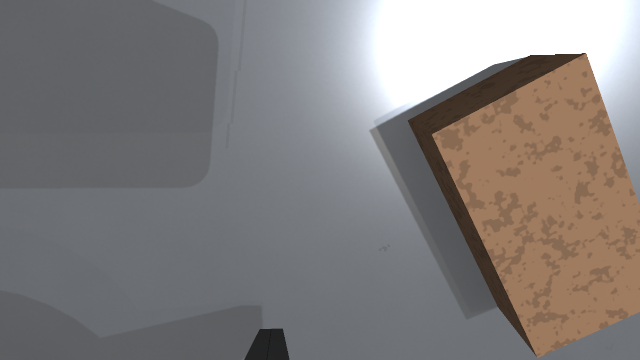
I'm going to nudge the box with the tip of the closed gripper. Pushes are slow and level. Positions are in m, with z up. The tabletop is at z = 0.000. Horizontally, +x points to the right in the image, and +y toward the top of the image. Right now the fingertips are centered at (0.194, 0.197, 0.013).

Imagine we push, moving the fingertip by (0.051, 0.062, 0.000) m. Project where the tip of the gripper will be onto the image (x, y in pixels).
(493, 105)

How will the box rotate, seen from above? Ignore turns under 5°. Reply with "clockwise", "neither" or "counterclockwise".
clockwise
